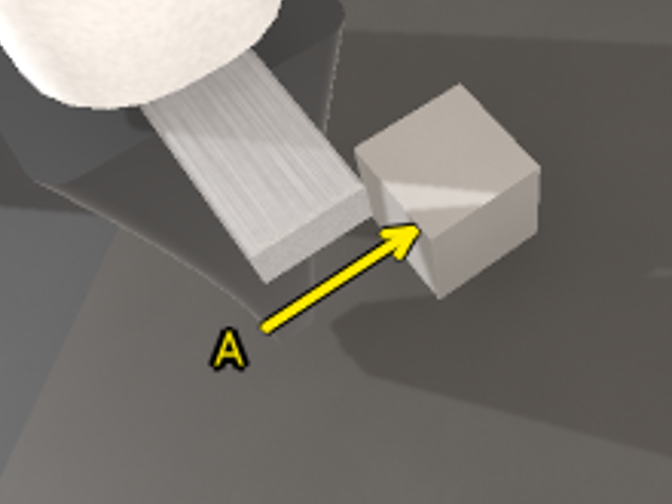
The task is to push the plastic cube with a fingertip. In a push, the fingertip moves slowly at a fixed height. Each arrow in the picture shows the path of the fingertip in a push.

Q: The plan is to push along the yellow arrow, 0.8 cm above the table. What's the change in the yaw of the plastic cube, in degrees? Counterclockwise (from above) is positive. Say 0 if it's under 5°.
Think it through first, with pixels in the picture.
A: The push goes from (266, 327) to (412, 231).
In the picture, it goes mostly right.
The center of mass is at (449, 192). Projected to the push's height, it's at (451, 205).
The push's line passes through the center of mass.
Pushing right, through the center of mass, slides it with almost no turn.
Answer: 0
